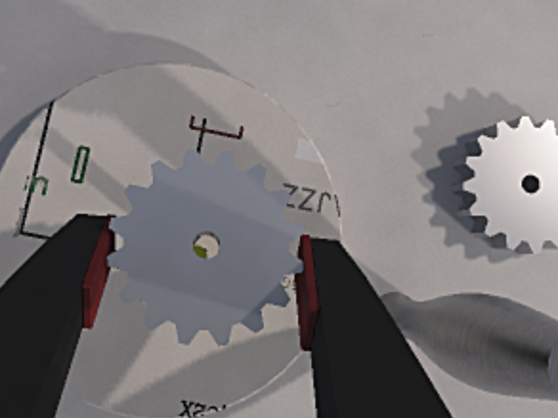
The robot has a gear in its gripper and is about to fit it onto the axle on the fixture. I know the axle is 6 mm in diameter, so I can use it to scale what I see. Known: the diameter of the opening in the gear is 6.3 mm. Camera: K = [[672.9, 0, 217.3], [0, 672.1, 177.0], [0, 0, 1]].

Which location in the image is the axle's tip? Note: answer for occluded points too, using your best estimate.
[195, 256]
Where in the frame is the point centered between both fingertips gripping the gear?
[206, 243]
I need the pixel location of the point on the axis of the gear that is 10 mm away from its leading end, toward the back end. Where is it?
[206, 245]
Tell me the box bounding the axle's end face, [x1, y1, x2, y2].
[184, 245, 207, 267]
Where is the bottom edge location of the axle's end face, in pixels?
[195, 267]
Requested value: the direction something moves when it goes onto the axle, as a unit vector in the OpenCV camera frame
[-0.05, 0.11, 0.99]
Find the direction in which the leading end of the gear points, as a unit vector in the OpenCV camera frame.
[-0.03, 0.17, 0.99]
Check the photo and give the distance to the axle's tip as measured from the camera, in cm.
17.8 cm
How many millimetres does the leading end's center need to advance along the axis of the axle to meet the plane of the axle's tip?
Can't tell exactly from nearly end-on: roughly 6 to 24 mm. A side view would help.
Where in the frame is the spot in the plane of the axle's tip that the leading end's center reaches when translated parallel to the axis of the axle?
[204, 248]
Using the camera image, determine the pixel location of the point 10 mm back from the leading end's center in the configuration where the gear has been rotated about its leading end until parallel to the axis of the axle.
[207, 247]
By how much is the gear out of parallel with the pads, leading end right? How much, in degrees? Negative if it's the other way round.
0
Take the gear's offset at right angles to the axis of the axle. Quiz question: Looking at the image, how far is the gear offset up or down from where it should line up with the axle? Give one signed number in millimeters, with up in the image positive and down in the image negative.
+2.1 mm
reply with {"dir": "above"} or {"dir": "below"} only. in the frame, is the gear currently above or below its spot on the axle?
{"dir": "above"}
